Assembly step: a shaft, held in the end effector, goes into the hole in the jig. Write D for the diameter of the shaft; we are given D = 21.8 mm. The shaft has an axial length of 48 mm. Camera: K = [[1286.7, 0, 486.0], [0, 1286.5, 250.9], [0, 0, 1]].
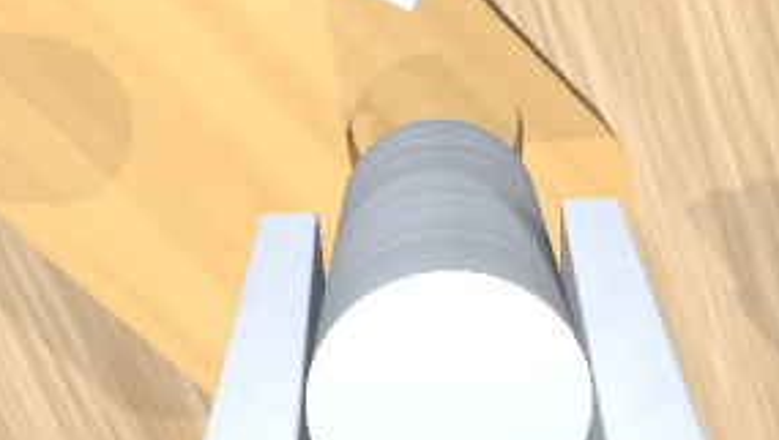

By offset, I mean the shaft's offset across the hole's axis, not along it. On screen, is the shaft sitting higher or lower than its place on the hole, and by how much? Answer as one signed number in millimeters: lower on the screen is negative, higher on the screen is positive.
-2 mm
